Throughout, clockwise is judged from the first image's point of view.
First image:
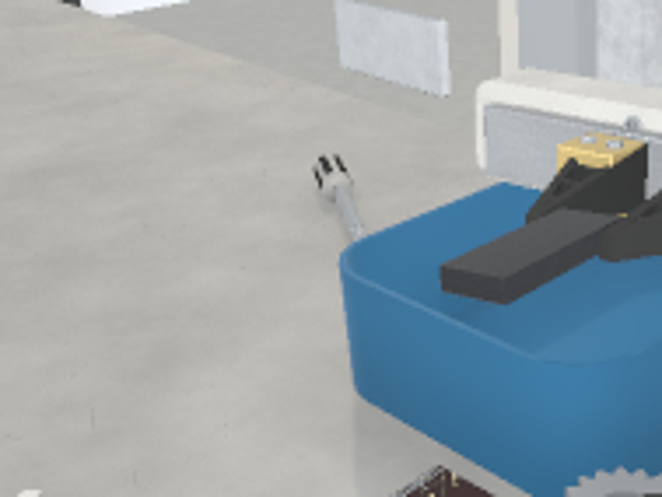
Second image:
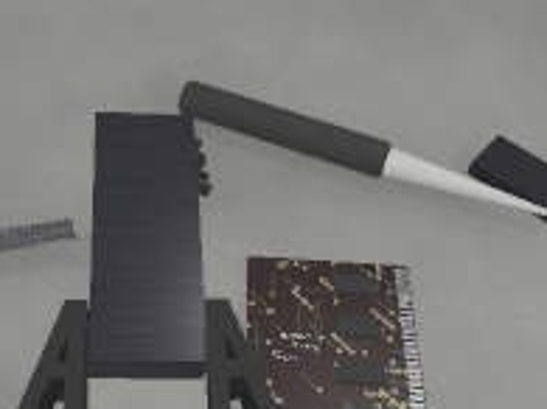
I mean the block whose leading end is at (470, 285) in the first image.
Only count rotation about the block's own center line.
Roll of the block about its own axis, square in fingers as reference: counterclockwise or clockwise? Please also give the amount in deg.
5° counterclockwise

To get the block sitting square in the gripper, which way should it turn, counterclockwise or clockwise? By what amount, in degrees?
5° clockwise
